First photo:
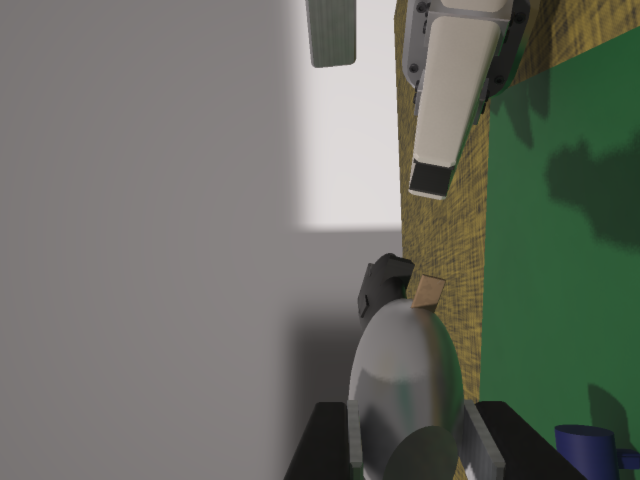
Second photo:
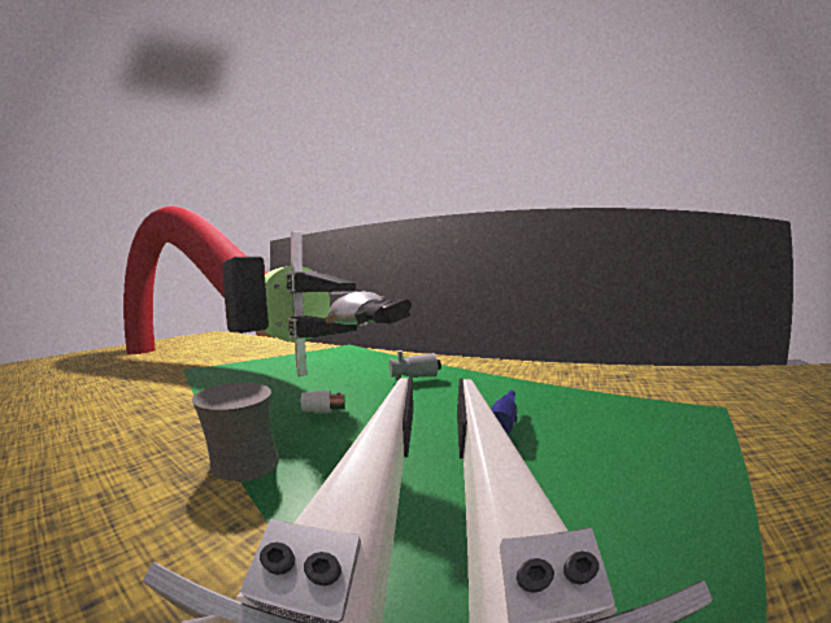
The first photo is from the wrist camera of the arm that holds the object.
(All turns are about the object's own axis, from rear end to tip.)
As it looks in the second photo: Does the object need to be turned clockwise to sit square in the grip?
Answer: yes
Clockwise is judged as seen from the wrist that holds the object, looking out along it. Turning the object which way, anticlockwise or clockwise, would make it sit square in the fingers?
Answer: anticlockwise
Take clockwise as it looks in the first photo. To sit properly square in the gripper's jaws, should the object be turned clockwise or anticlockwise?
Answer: anticlockwise
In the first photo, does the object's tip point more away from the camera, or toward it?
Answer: away
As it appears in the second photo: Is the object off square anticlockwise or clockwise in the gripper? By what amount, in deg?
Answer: anticlockwise, 16 degrees
